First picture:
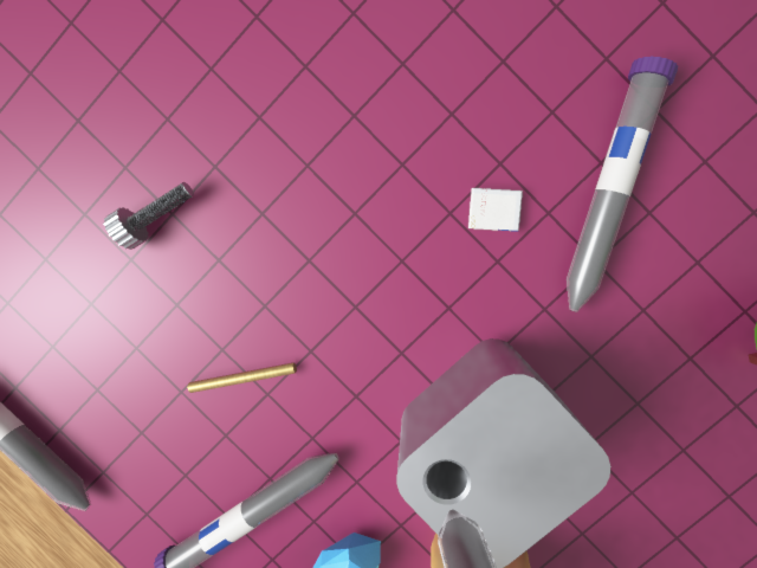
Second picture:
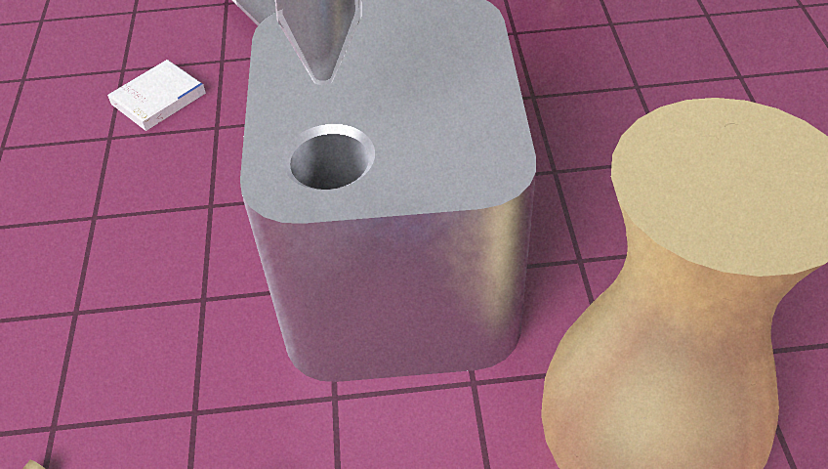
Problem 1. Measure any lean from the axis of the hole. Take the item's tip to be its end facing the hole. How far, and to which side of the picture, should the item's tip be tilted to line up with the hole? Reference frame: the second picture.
5° to the right
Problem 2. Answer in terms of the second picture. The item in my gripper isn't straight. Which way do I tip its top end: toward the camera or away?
Toward the camera.
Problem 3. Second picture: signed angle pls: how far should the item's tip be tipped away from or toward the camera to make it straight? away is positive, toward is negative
+5°
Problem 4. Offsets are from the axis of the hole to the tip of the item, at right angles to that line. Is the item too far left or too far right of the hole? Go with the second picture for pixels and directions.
right
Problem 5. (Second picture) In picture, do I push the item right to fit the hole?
No
